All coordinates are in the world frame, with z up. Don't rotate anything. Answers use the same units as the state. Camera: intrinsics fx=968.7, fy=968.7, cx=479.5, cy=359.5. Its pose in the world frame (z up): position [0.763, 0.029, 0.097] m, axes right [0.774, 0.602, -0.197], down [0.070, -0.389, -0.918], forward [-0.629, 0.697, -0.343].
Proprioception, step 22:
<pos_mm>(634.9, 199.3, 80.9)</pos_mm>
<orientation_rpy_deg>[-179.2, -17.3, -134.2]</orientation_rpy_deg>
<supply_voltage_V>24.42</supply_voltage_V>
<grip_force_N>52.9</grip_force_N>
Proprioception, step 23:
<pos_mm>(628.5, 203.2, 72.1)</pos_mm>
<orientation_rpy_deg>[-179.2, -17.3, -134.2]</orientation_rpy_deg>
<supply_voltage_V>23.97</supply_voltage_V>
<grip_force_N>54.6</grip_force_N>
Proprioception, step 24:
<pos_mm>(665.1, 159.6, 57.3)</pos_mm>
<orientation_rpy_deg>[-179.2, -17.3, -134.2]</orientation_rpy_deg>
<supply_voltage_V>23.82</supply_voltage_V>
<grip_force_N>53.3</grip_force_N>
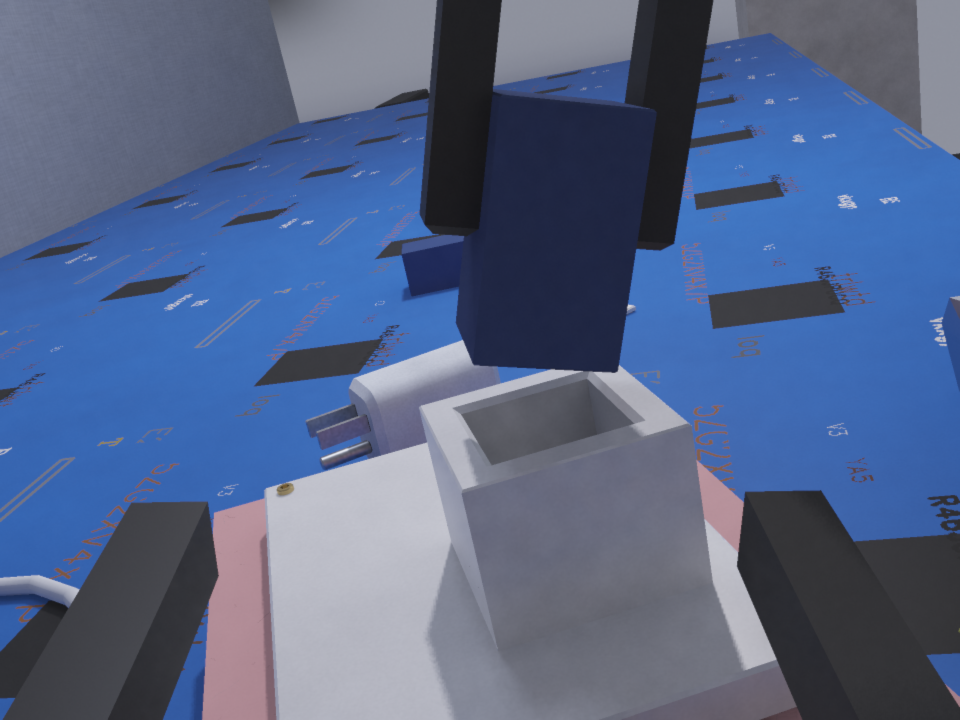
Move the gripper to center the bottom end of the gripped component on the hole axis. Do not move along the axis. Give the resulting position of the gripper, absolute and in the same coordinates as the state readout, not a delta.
(665.6, 158.4, 57.3)
